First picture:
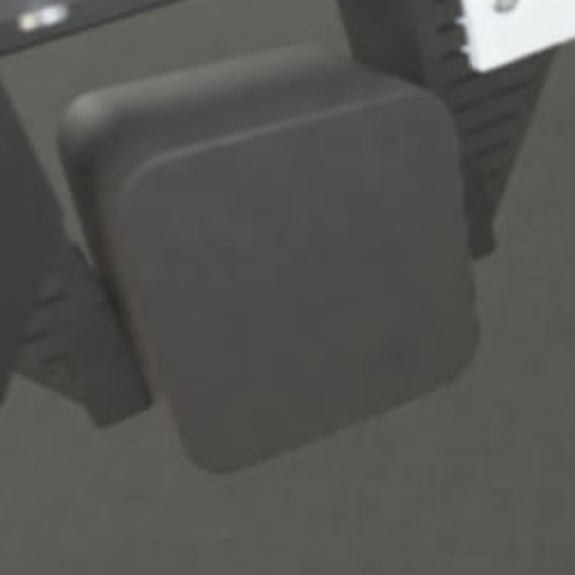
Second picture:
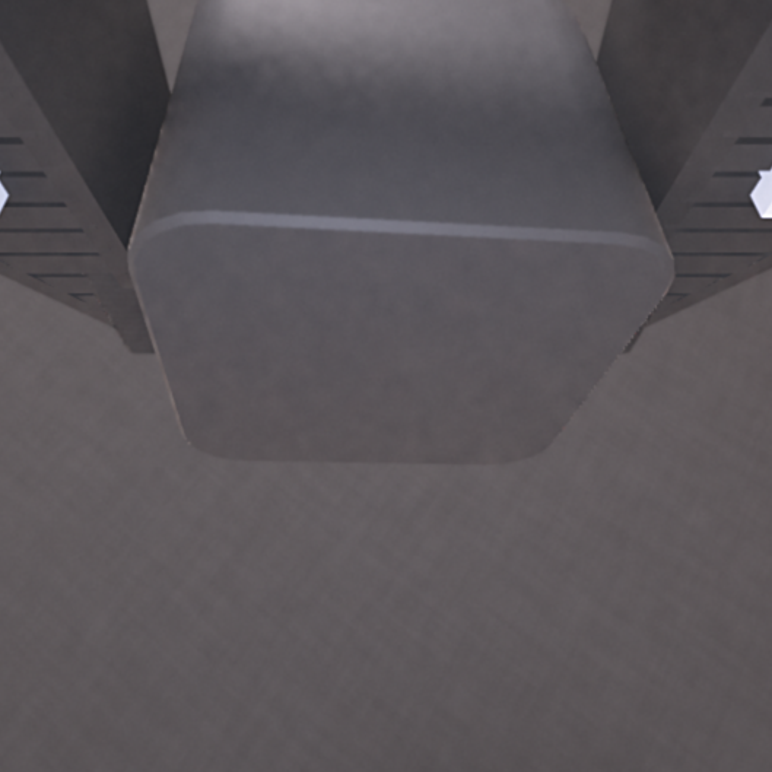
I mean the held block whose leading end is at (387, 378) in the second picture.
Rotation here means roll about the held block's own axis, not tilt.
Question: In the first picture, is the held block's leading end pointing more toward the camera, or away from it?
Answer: toward
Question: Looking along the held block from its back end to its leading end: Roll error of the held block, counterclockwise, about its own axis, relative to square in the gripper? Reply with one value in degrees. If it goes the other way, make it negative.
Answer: 6.0
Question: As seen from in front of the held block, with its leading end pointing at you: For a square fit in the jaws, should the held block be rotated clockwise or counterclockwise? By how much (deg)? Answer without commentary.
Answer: counterclockwise, 6.0 deg
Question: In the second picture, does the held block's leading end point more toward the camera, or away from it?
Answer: toward
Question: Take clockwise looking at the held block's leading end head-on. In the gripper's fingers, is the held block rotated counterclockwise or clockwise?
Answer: clockwise
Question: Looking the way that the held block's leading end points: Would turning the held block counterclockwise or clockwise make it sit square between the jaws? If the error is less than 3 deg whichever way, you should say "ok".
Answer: clockwise
